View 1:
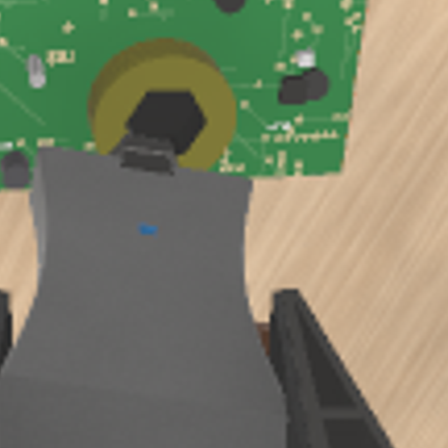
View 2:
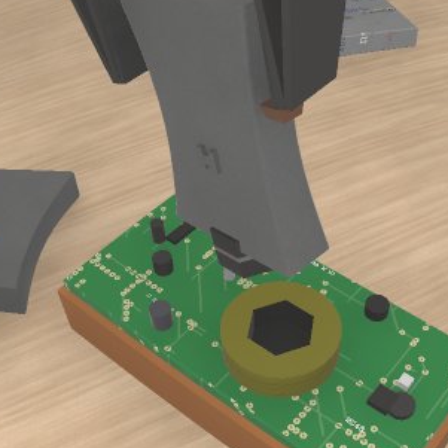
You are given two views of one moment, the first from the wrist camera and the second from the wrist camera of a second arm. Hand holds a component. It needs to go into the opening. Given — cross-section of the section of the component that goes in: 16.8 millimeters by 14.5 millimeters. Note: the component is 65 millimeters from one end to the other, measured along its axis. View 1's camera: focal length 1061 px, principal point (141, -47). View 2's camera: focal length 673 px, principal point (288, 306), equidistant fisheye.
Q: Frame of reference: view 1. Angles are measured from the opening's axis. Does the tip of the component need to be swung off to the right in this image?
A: No.
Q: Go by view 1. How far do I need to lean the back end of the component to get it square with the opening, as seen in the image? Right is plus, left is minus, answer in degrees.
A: 10°
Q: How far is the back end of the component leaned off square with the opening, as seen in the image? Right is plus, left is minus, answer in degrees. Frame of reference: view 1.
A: -10°
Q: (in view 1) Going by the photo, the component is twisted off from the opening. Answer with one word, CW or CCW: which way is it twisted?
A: CW
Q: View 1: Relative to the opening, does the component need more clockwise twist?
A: No.
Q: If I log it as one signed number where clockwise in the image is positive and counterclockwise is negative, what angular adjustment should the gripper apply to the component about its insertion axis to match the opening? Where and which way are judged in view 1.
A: -7°
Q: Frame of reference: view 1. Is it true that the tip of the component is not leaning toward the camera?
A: Yes
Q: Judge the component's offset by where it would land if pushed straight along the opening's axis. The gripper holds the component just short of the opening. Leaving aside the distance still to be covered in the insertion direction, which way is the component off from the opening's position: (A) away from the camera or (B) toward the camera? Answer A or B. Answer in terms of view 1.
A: B
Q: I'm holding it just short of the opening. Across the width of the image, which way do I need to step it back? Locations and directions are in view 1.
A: To the right.
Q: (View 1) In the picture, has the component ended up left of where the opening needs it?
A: Yes
